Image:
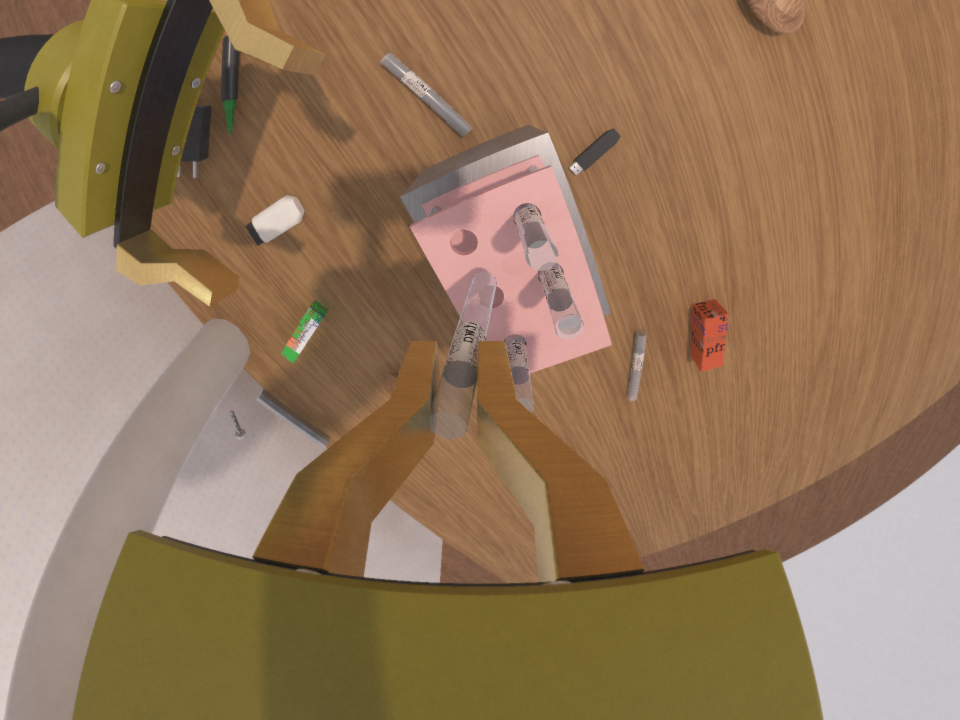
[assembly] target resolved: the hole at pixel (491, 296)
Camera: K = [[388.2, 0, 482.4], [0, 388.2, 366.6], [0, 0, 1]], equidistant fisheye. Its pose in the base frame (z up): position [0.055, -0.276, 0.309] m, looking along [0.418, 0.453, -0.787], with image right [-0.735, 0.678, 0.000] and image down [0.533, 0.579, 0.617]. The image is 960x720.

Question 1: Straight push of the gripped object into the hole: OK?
Not yet. Swing the gripped object's back end 7 deg right, pivoting on its tip. Shift the gripped object 2.6 mm right and 12.3 mm away from the camera. Then push it straight in.

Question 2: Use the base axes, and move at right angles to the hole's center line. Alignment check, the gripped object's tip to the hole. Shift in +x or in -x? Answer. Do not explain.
+x

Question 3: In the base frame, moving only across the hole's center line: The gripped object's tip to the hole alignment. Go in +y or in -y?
+y

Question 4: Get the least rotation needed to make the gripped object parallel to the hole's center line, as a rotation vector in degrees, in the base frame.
[-4, -6, 0]

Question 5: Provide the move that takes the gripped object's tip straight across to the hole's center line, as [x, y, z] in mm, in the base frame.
[6.1, 11.0, 0.0]
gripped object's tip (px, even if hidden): (484, 281)
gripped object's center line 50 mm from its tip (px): (465, 353)
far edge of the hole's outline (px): (491, 308)
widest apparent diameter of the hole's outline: 26 px
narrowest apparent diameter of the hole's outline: 23 px
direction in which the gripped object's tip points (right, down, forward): [0.12, -0.63, 0.77]
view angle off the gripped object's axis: 27 deg
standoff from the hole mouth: 9.1 mm
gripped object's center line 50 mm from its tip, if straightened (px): (485, 351)
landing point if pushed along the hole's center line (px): (484, 272)
